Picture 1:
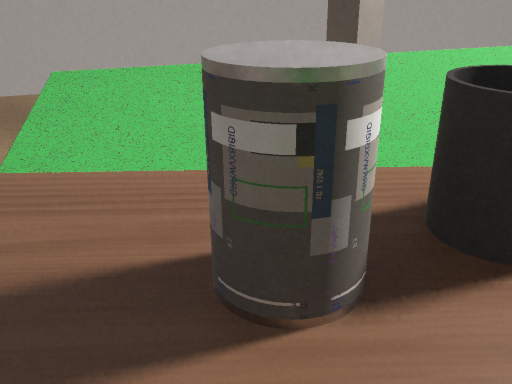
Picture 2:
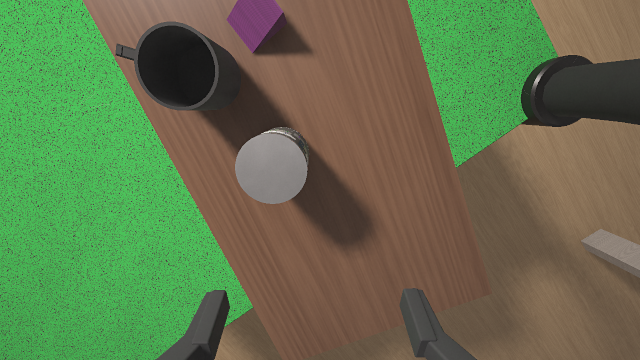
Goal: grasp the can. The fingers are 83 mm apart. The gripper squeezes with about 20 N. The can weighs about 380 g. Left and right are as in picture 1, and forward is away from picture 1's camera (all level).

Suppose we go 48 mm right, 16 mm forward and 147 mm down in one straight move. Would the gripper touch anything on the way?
No.
